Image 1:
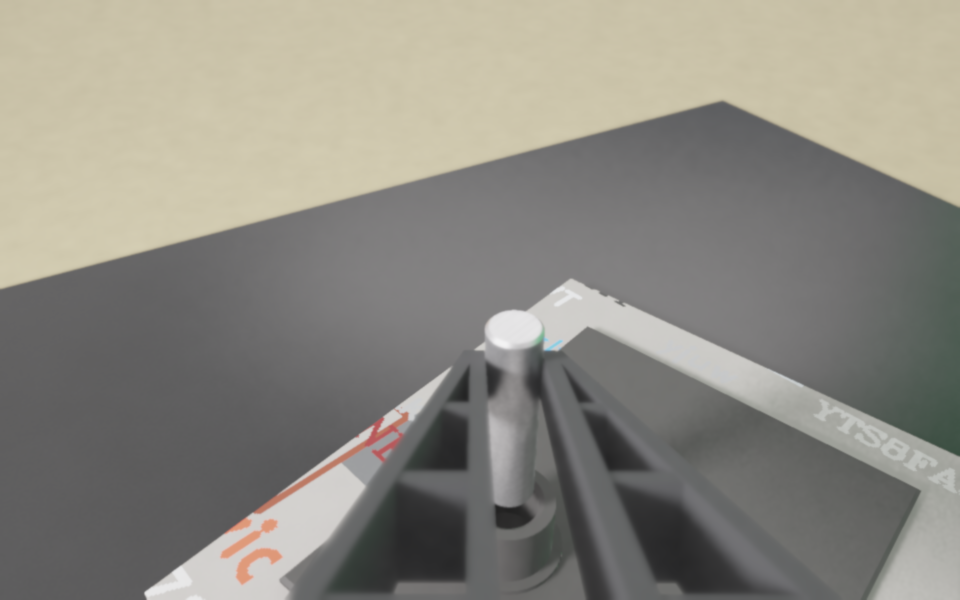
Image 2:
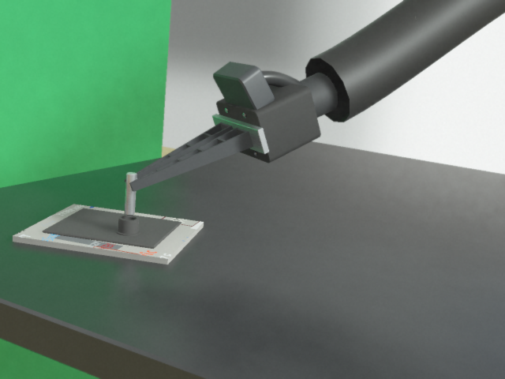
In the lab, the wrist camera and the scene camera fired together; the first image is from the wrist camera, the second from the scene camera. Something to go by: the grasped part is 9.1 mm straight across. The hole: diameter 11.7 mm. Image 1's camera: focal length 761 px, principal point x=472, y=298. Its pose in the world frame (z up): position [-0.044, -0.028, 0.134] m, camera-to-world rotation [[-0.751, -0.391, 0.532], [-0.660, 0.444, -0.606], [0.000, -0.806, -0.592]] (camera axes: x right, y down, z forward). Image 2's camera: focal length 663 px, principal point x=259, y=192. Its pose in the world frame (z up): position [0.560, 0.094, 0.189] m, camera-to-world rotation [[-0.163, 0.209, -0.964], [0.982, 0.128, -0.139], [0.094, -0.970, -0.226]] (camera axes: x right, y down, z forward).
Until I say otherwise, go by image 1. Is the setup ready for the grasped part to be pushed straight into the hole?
Yes. It's lined up and straight, so push it straight in.
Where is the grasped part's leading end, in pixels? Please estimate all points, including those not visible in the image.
x=508, y=488
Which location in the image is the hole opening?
x=507, y=499
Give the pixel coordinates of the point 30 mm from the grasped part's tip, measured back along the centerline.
x=513, y=363
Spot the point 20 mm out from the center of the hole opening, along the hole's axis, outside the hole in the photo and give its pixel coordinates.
x=511, y=421
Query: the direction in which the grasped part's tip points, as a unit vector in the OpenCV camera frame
[0.00, 0.80, 0.59]
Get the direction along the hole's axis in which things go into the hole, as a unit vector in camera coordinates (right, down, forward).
[0.00, 0.81, 0.59]
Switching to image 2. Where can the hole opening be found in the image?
x=128, y=217
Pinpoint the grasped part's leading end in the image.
x=129, y=214
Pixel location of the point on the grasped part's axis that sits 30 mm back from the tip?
x=131, y=181
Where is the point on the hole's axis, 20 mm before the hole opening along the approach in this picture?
x=129, y=196
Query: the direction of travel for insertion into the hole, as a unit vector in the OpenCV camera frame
[-0.09, 0.97, 0.23]
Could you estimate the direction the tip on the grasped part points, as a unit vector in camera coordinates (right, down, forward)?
[-0.10, 0.97, 0.23]
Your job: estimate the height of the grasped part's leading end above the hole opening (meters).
0.0035 m
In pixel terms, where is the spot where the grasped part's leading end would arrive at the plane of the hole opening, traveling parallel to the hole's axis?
x=129, y=217
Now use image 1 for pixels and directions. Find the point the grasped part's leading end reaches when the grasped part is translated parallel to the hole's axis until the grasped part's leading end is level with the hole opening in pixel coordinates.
x=507, y=501
